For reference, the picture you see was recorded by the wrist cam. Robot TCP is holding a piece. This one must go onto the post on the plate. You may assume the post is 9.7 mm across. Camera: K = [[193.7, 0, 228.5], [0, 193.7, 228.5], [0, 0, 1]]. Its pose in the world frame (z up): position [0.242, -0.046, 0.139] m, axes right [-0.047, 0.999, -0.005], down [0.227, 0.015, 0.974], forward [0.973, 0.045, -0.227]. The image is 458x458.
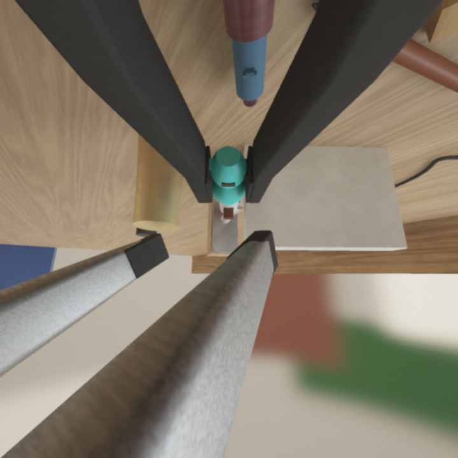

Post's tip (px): (237, 204)
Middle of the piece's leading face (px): (228, 207)
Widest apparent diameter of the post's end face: 11 px
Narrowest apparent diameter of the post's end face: 10 px
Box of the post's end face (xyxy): [232, 198, 243, 209]
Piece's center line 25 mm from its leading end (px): (228, 194)
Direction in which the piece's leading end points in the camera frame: [0.00, 0.26, 0.96]
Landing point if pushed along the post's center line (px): (228, 207)

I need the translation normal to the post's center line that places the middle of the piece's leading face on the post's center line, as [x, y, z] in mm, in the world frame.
[1.8, 8.5, -4.2]

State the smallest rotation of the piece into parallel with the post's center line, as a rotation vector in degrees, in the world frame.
[0, 2, -14]

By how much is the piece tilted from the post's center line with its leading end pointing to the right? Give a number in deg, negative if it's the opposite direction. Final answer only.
14

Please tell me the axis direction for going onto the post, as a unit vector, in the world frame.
[0.98, -0.20, 0.00]

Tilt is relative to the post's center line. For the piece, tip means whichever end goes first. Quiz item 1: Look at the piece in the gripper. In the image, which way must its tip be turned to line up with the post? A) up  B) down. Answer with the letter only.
A

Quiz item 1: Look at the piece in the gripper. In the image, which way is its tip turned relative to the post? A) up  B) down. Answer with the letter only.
B

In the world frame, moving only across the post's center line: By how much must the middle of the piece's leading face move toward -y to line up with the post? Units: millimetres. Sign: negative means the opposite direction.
-8.5

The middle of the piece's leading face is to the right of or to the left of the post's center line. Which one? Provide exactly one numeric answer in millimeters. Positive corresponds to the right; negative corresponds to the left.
-8.7

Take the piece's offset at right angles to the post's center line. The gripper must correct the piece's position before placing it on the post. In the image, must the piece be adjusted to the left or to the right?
To the right

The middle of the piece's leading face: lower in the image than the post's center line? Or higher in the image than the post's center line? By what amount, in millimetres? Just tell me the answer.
4.2 mm lower

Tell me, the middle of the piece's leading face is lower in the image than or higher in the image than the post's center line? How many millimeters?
4.2 mm lower
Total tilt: 15 degrees
